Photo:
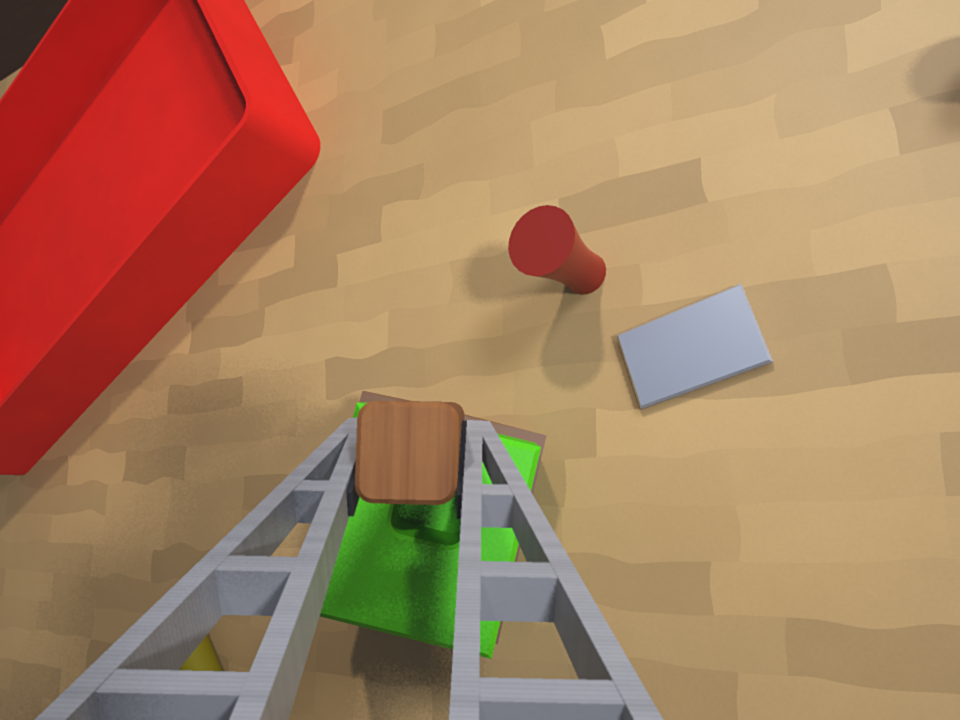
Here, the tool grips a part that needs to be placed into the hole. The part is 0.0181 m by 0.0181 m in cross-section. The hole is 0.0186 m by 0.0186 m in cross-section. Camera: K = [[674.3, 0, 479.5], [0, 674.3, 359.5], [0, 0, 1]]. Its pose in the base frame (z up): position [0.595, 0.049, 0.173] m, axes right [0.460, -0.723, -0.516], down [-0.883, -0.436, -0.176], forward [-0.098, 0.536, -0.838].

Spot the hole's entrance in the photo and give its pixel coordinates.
[432, 503]

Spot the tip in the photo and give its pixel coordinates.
[427, 437]

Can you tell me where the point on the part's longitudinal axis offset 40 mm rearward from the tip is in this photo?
[411, 449]

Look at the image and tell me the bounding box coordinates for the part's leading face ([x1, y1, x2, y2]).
[394, 404, 461, 471]

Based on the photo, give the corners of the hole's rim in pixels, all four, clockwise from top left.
[405, 458], [477, 475], [459, 549], [387, 531]

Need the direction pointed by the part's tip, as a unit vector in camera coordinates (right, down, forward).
[0.00, 0.06, 1.00]

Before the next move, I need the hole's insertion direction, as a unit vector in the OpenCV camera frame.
[0.00, 0.06, 1.00]

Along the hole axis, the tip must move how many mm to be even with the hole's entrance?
Hard to tell when looking along the axis: about 0 to 7 mm. A side view would settle it.

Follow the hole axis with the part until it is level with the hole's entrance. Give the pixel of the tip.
[428, 437]

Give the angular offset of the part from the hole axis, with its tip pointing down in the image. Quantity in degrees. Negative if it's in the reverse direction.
0

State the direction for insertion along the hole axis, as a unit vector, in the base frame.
[-0.15, 0.51, -0.85]

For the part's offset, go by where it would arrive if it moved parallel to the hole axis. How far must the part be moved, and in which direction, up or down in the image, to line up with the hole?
16.4 mm down

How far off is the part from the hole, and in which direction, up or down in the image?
16.4 mm up

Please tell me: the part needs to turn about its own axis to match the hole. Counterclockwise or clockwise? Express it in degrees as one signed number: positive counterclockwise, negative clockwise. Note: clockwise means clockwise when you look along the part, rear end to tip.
-12

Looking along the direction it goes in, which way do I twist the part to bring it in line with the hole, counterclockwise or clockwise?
Twist it 12° clockwise.

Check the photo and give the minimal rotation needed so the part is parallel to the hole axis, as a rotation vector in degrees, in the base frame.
[0, 0, 0]
